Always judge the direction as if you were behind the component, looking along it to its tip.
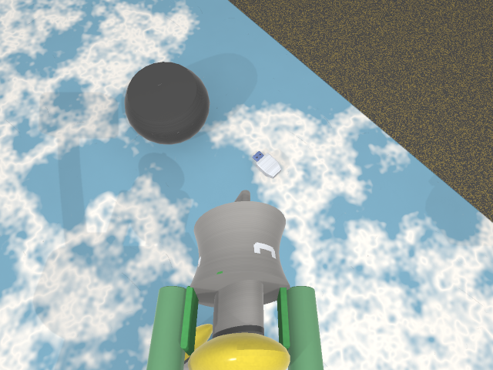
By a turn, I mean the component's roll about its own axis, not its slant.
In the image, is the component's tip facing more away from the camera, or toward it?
away
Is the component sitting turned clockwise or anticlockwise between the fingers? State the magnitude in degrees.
clockwise, 21°
